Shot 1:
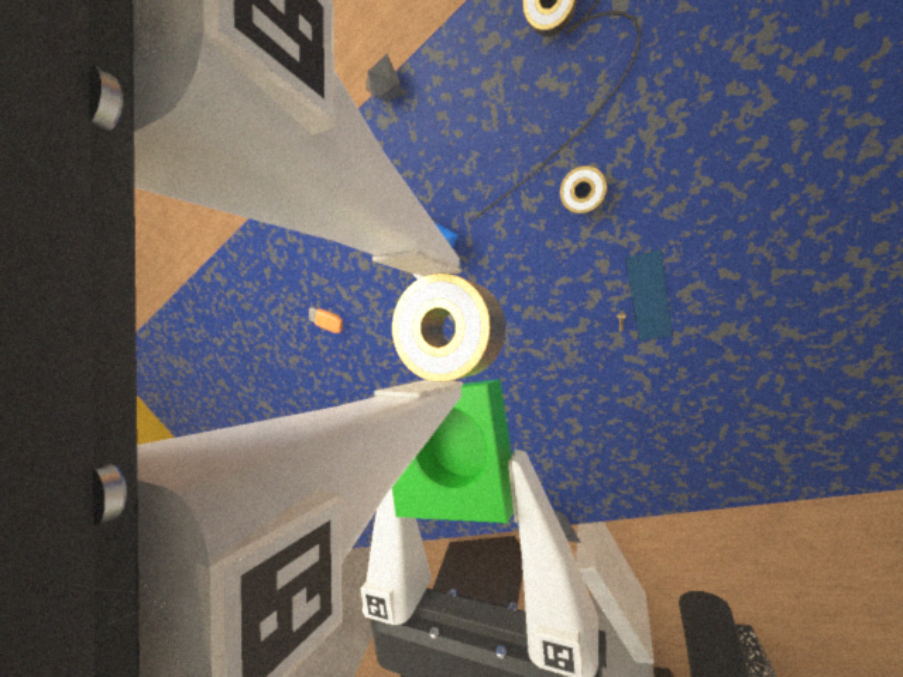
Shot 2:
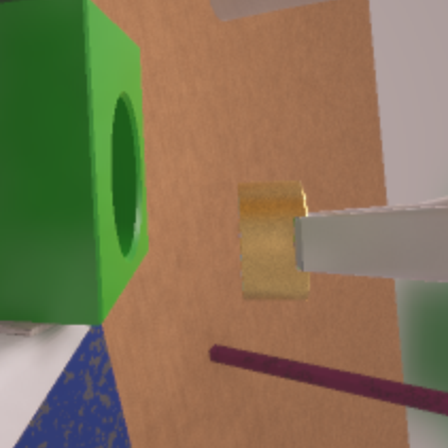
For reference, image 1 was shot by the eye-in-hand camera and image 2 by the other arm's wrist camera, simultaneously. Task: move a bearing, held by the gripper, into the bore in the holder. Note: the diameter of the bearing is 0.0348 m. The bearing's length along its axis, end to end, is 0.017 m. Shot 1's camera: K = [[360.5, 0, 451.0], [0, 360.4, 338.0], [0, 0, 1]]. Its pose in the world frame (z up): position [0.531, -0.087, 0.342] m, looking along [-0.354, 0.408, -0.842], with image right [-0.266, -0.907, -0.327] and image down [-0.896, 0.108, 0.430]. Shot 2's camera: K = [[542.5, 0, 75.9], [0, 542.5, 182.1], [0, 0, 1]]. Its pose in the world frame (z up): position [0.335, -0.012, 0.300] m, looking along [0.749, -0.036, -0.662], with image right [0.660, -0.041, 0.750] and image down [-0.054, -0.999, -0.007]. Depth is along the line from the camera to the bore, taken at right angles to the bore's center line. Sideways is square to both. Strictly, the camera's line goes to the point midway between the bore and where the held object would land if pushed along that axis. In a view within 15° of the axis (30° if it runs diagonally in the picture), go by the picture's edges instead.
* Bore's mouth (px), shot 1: [447, 448]
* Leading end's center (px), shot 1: [459, 328]
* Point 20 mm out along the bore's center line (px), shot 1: [425, 462]
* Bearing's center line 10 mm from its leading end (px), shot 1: [447, 328]
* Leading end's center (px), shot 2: [240, 240]
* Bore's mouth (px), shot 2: [128, 177]
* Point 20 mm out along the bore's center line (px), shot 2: [222, 174]
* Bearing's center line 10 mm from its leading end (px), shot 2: [275, 240]
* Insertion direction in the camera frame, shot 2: [-0.96, 0.03, 0.27]
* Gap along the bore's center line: 24.1 mm
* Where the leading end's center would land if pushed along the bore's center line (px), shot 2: [159, 240]
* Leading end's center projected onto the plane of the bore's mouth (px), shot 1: [481, 330]

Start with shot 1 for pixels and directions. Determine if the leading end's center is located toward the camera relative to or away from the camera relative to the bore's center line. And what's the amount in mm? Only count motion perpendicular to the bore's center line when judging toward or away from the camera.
Toward, 33.0 mm

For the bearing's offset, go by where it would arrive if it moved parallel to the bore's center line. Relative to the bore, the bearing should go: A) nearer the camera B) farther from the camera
B

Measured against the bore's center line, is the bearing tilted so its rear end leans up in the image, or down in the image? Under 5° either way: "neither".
neither

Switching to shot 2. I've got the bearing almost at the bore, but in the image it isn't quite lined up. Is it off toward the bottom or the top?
bottom
